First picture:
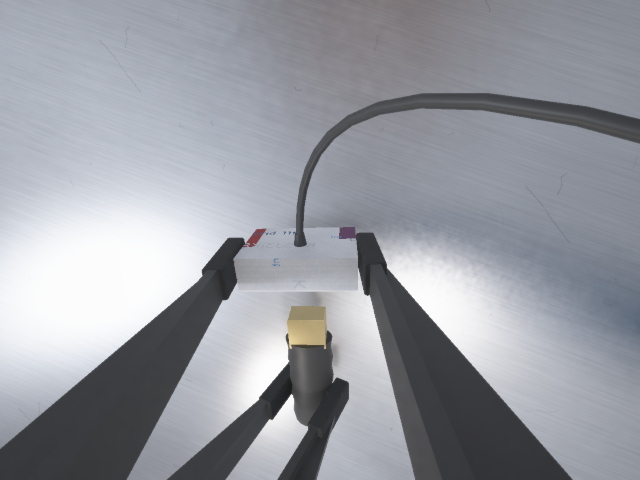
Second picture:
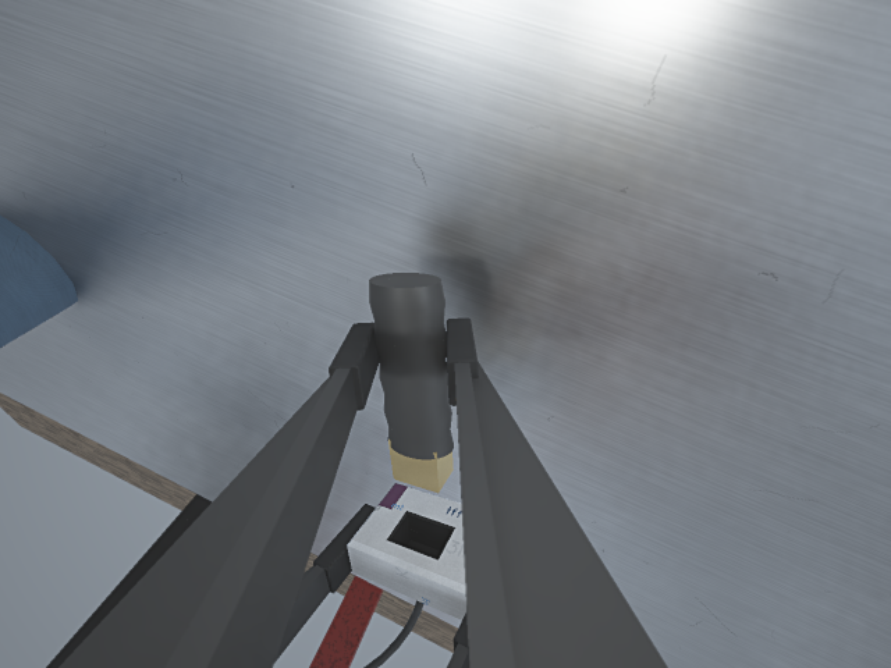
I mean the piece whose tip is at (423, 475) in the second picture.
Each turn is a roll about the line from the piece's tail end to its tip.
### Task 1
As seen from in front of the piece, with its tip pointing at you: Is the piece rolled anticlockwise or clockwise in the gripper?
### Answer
Anticlockwise

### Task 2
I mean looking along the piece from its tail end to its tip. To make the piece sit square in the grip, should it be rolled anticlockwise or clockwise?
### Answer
Anticlockwise

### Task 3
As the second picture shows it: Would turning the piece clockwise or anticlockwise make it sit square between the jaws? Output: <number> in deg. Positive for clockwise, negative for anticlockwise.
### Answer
-25.4

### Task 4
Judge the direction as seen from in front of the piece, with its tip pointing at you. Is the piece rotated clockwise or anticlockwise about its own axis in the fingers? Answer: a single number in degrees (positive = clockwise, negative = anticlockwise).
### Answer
-25.4
